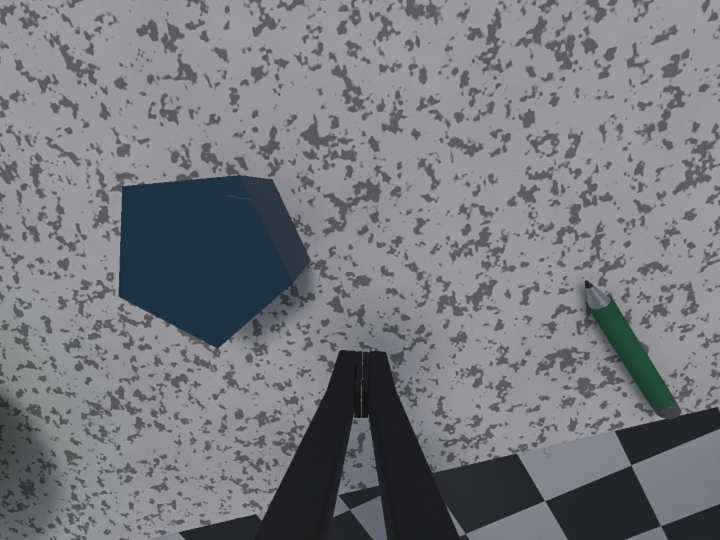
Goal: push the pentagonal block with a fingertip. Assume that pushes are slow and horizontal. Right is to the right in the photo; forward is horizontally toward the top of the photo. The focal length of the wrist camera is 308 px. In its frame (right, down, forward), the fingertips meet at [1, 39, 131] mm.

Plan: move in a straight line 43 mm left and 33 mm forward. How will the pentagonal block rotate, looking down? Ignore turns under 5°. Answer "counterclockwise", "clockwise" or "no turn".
no turn
